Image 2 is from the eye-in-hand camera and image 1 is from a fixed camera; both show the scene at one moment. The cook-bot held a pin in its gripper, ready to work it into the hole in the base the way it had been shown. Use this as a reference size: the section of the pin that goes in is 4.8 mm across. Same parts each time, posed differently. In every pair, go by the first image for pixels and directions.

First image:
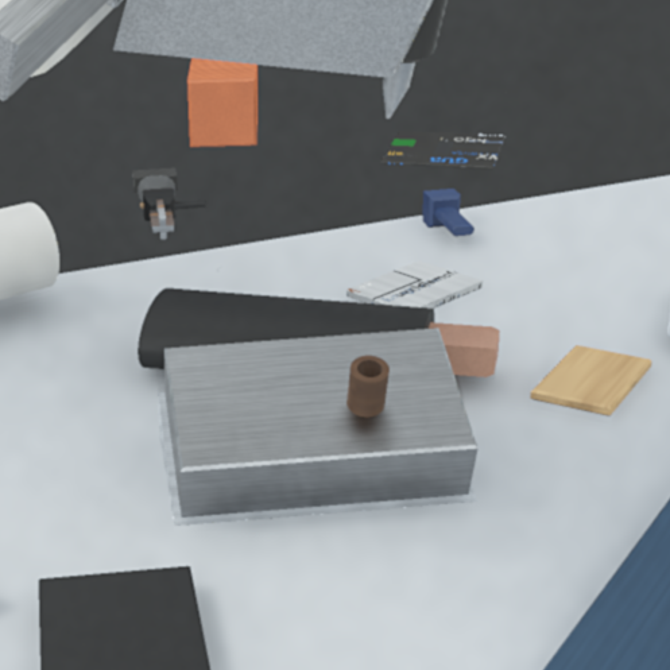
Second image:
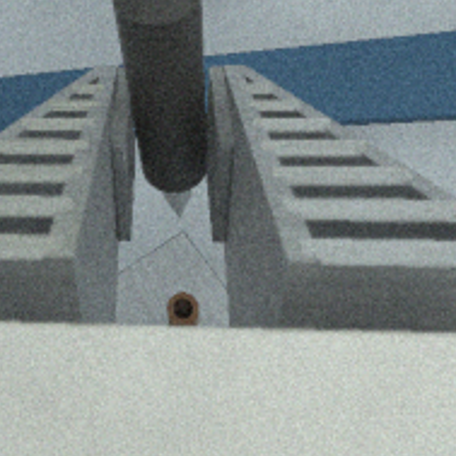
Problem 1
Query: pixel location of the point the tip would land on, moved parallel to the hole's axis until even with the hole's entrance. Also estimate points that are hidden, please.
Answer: (360, 365)

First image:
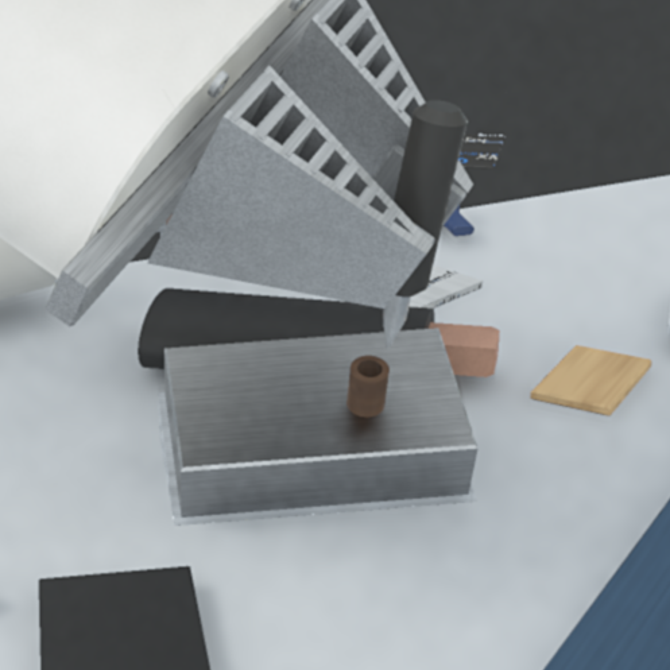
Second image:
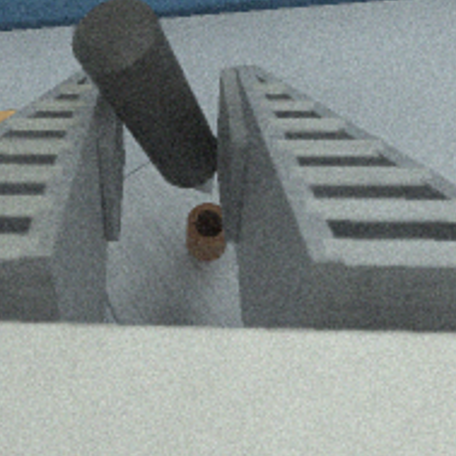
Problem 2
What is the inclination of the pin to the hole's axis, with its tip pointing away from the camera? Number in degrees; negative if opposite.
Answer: -15.5
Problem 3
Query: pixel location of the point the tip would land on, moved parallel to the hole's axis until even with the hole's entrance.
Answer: (384, 373)

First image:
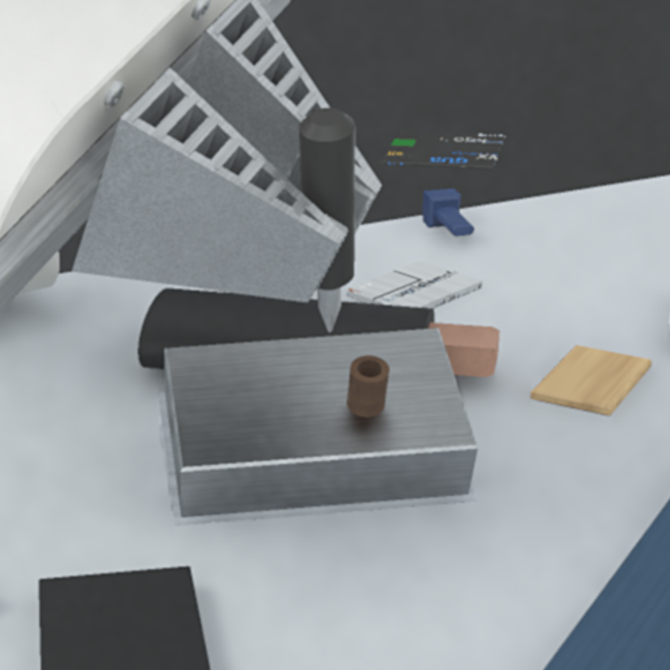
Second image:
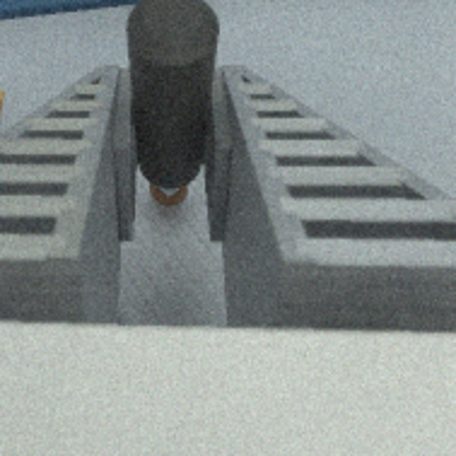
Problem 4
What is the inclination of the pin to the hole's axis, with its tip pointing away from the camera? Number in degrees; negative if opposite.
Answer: -1.3
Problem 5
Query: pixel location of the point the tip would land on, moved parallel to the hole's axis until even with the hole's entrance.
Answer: (327, 353)

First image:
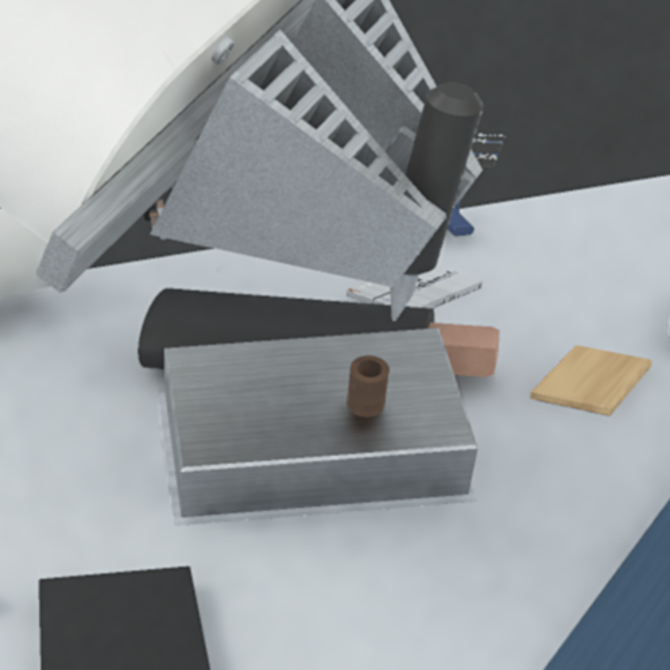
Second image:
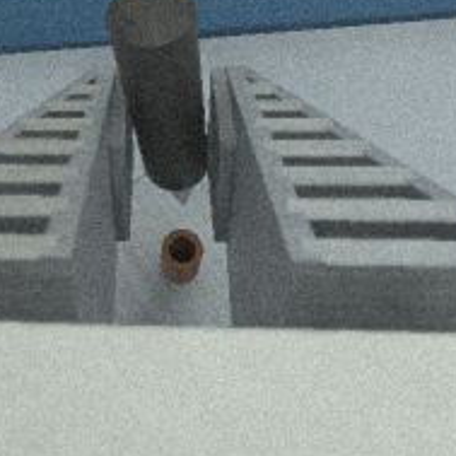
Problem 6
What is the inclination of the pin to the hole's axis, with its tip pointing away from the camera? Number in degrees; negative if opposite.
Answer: -5.3
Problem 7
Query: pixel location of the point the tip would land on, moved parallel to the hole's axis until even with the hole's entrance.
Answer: (386, 373)

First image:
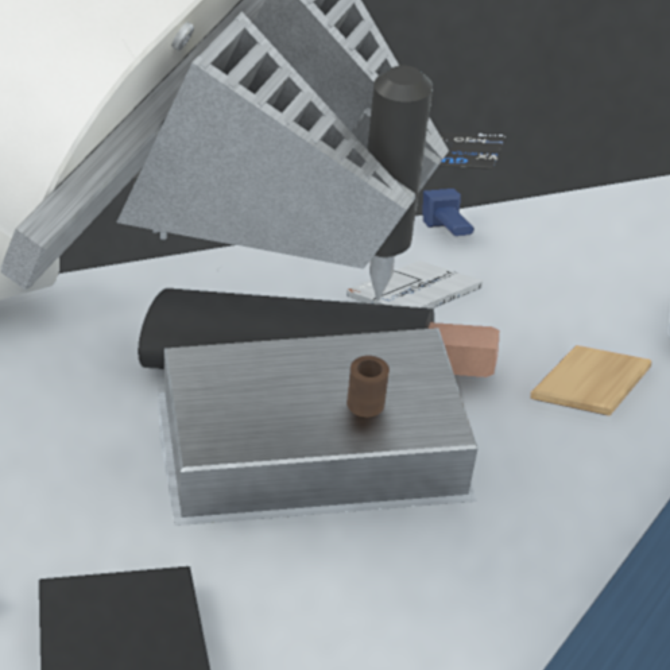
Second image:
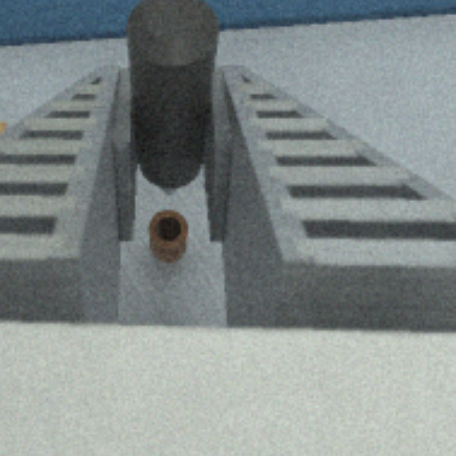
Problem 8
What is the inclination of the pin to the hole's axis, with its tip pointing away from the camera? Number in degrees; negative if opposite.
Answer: 0.0
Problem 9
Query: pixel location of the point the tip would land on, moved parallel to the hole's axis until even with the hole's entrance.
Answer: (369, 368)

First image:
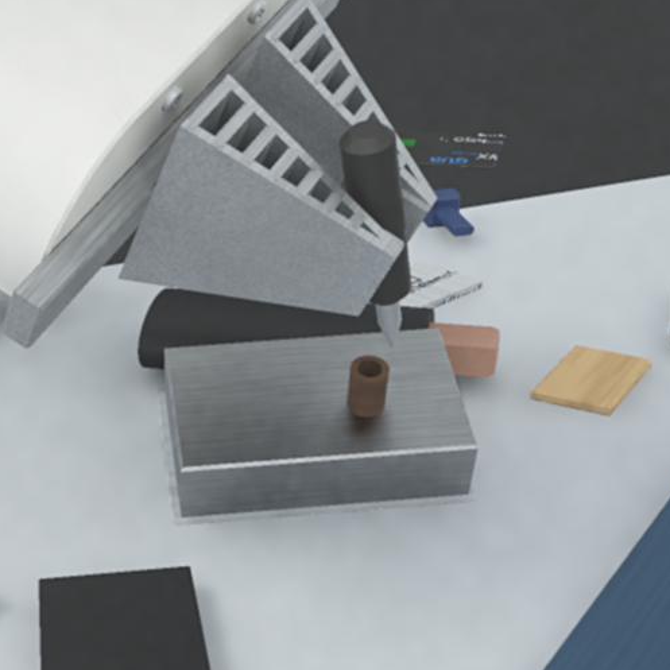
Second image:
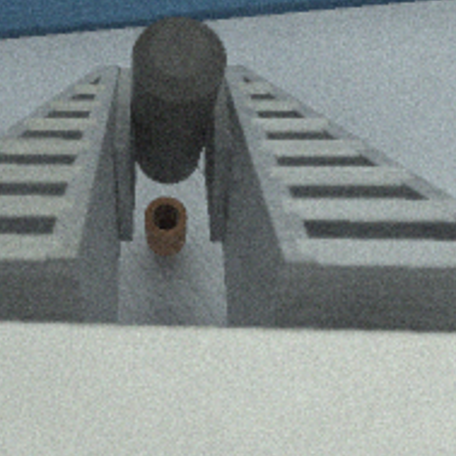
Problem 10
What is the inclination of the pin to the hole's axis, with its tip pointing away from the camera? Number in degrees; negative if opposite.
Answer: -1.9
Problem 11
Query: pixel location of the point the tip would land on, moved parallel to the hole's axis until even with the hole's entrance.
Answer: (389, 374)
